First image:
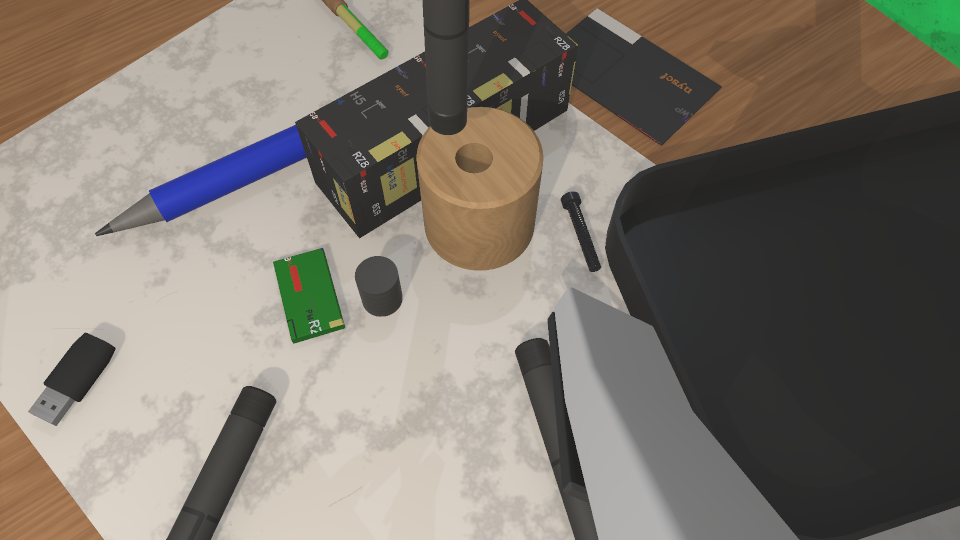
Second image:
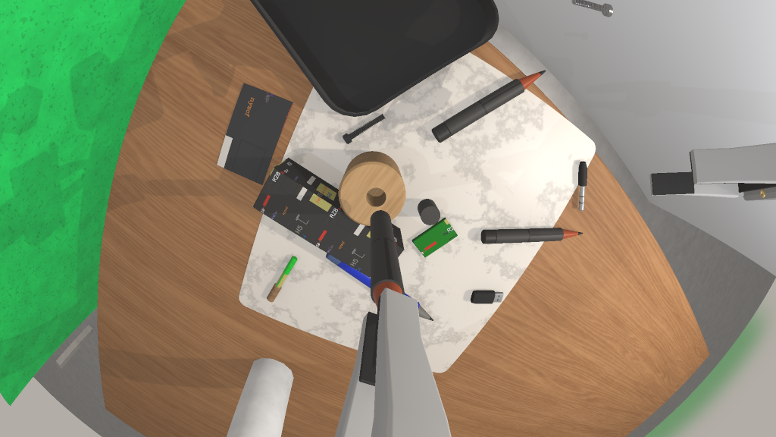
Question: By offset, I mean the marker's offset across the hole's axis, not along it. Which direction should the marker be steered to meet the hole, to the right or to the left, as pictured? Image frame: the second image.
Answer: It should be steered to the left.

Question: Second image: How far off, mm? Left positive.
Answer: -2.8 mm

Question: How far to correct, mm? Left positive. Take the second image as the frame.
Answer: 2.8 mm

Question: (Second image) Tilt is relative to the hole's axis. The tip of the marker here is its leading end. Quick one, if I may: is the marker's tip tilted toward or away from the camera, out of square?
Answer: Away

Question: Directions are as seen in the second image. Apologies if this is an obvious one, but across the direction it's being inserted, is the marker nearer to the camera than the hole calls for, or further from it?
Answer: further

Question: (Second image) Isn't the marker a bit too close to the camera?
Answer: No
